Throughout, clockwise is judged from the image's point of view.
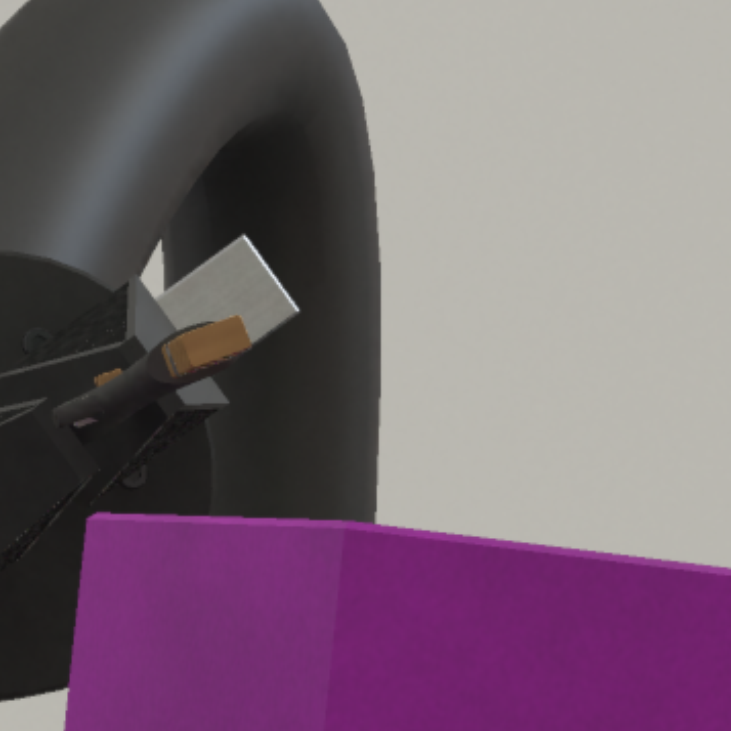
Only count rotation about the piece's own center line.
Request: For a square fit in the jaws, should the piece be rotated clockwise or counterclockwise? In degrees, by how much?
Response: Counterclockwise, 16°

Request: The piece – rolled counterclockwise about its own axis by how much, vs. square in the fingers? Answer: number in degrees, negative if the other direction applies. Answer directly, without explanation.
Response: -16
